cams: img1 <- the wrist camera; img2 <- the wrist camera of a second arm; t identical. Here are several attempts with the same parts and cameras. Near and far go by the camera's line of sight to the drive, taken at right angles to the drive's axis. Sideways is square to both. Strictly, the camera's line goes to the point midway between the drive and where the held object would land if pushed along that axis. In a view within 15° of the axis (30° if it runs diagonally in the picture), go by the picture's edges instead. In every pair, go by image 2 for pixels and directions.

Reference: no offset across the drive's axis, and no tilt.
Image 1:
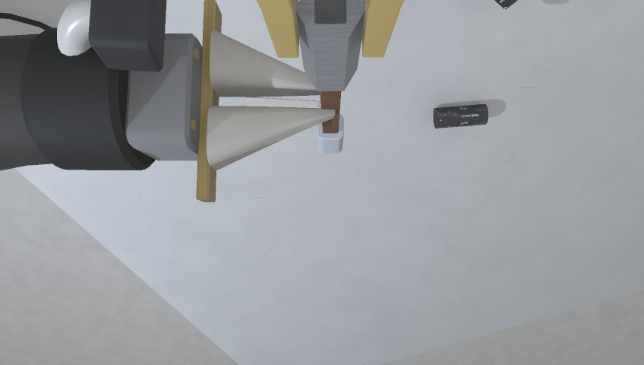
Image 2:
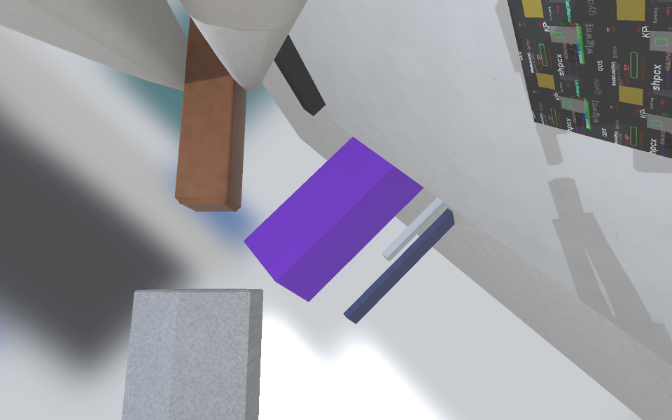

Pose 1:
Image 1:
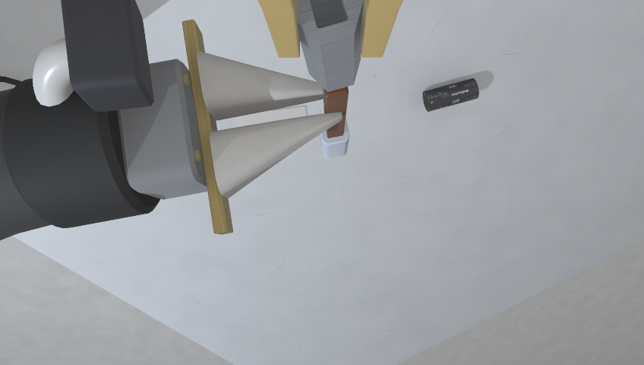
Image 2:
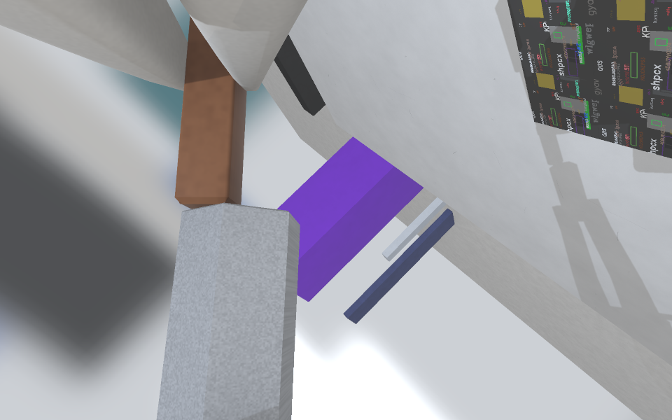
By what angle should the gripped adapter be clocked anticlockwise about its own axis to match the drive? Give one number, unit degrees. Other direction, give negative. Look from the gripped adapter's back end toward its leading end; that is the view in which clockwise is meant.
-4
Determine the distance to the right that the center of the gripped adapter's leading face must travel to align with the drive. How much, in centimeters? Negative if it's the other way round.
-0.64
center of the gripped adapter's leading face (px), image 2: [244, 217]

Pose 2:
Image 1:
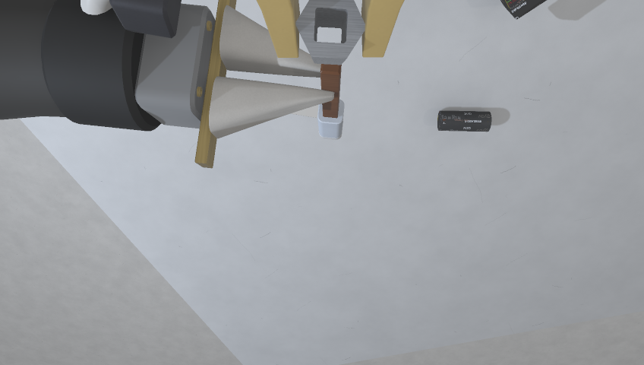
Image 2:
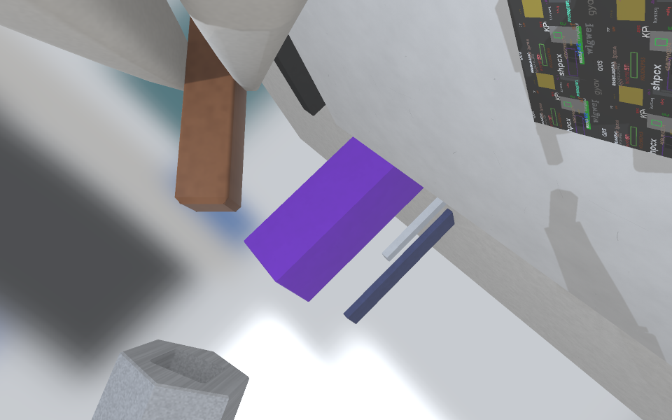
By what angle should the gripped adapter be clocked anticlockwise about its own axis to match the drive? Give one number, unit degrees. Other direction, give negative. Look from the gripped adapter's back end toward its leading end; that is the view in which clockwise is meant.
-3
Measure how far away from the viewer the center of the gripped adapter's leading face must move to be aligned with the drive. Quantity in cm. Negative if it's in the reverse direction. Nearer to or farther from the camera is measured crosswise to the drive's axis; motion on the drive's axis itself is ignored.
+0.03
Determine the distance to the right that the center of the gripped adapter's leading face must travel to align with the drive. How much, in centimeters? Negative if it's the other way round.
+0.15
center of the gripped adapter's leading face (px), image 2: [189, 364]

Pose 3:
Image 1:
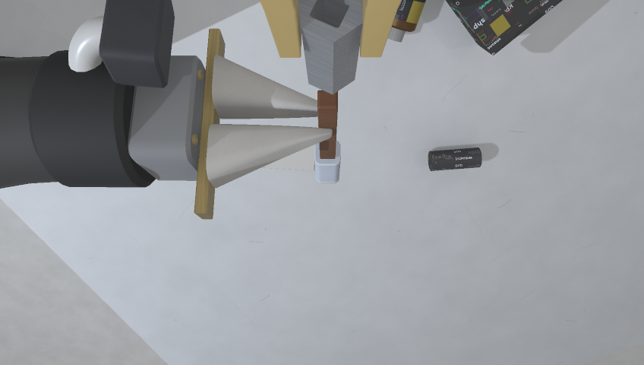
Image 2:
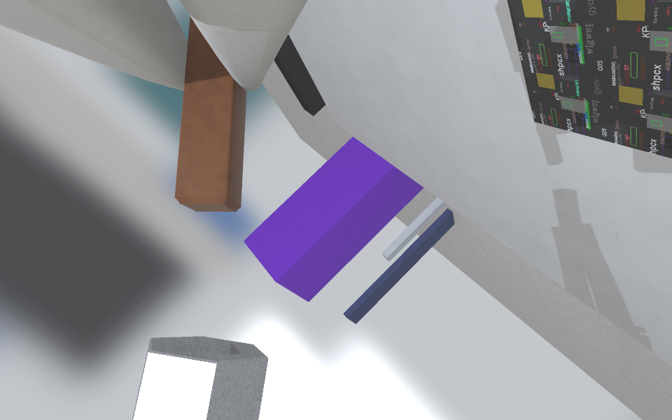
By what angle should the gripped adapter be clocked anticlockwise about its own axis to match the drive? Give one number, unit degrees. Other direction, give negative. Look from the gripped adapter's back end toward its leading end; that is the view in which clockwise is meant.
+25
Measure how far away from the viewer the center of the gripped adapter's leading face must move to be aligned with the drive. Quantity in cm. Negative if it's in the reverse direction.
-0.08
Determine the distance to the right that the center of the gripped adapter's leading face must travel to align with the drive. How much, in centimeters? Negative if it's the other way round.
-0.14
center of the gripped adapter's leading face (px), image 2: [208, 346]

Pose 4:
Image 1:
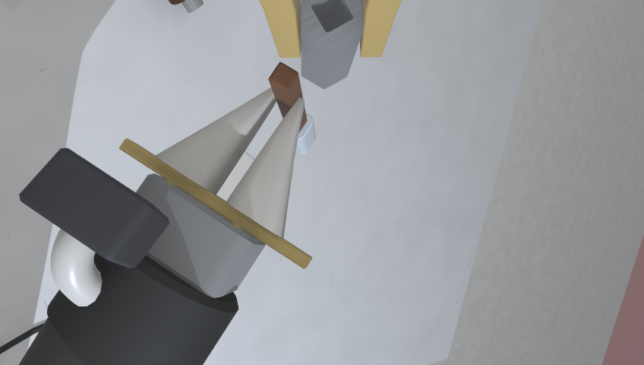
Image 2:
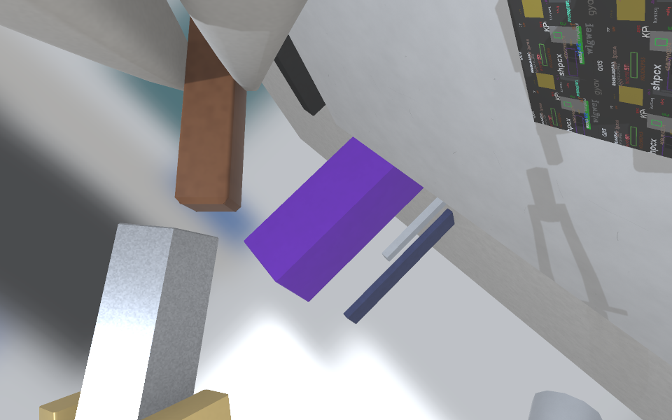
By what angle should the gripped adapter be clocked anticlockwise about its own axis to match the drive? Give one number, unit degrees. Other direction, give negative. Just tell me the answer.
+28
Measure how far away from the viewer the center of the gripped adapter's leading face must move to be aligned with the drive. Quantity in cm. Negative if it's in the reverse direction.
-1.61
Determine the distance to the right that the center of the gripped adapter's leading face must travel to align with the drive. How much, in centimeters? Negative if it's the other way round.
+0.70
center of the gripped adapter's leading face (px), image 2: [169, 232]
